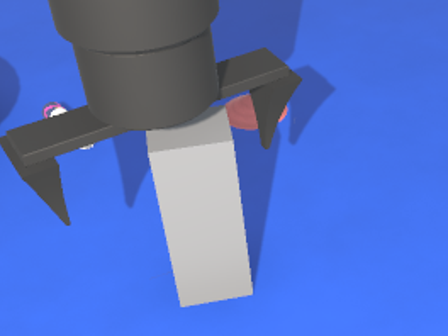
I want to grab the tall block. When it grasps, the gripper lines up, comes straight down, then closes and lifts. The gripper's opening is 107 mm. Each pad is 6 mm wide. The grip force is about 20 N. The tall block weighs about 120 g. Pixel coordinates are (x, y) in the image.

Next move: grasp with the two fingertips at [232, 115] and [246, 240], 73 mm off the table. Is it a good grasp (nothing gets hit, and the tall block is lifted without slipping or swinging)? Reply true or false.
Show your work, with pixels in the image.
Way in: clear.
The fingers overlap it by 30 mm from their tips.
Width at the pads: 32 mm
Once gripped, the pads press on it head-on.
Weight: about 120 g
Center of mass: [202, 210], 20 mm horizontally from the middle of where it's gripped
The pads can hold that.
Answer: true
